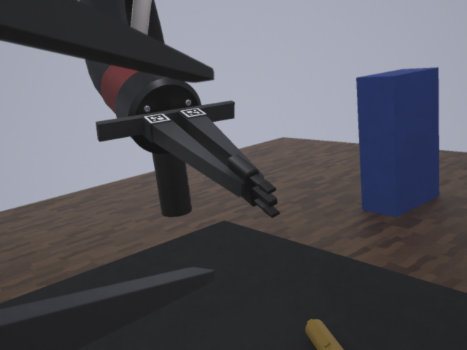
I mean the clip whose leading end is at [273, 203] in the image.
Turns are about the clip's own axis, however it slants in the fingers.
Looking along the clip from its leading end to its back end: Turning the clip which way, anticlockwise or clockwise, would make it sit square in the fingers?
Clockwise
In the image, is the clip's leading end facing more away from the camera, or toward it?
Toward
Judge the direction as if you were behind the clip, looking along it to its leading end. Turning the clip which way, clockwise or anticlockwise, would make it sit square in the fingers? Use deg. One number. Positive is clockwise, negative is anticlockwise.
-13
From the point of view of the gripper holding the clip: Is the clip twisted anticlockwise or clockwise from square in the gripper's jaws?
Clockwise
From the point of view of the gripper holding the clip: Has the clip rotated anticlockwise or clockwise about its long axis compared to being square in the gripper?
Clockwise
